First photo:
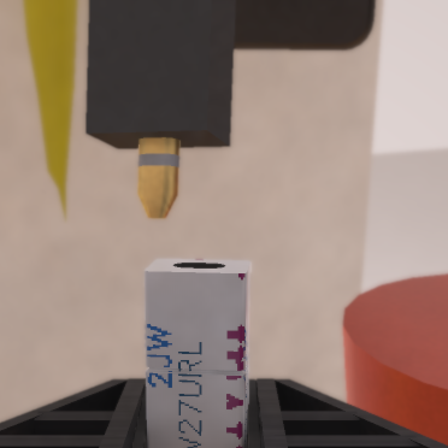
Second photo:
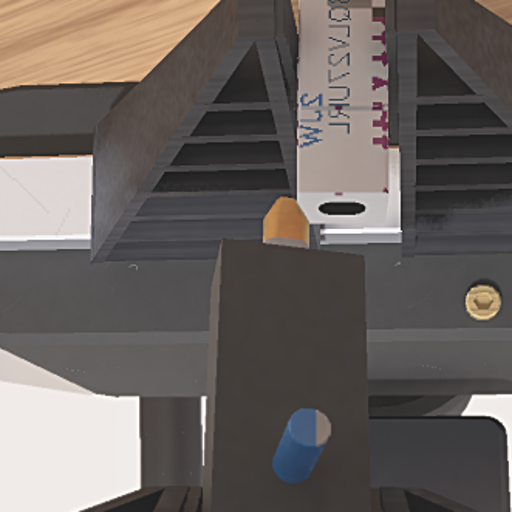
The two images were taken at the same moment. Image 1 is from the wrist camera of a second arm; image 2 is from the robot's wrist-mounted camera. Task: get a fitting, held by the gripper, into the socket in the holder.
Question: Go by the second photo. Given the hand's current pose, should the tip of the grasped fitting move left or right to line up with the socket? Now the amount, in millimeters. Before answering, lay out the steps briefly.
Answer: Tip at (286,201), socket at (342,208)
Gap along the axis ≈ 3.1 mm
Pushed straight in, it lands at (287,169)
Its miss has a component of 55.1 px left
Scale that way ≈ 10.74 px/mm
Offset = 55.1 / 10.74 = 5.1 mm
So: right, 5.1 mm
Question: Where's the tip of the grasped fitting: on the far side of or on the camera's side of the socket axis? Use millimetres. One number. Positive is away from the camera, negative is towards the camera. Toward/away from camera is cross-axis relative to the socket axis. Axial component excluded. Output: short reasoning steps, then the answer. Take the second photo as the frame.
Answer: The second photo: tip at (286,201), socket at (342,208)
The first photo: tip at (157,218), socket at (199,265)
Let g be the gap along the axis, d the offset away from the second photo's camera, and s the offset to the right in the second photo
s ≈ -5.1 mm
In the second photo it looks -0.6 mm out along the axis: 0.91 g + 0.42 d + 0.01 s = -0.6
In the first photo it looks 4.5 mm out along the axis: 0.99 g - 0.16 d - 0.02 s = 4.5
Solving: g = 3.1 mm, d = -8.1 mm
So: -8.1
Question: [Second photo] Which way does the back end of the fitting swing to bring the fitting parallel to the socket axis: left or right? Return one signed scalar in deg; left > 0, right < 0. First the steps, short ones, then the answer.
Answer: Tip at (286,201)
20 mm back along its center line: (284,402)
If it were straight, that would be at (283,420)
The difference has a component of 1.9 px right
At about 12.07 px/mm, that's 1.9 / 12.07 = 0.2 mm
Its back end leans asin(0.2 / 20) = 1° that way, so its tip points left
So: 1
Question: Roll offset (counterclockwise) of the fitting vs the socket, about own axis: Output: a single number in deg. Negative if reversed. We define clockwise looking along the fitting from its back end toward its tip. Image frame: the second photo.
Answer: -12
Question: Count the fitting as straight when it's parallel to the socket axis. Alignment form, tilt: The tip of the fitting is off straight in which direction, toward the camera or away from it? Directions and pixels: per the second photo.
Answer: The tip is off straight by 13° away from the camera.
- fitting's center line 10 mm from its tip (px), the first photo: (160,113)
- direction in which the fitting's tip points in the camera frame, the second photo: [0.00, -0.91, 0.42]
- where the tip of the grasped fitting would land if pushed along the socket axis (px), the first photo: (157,250)
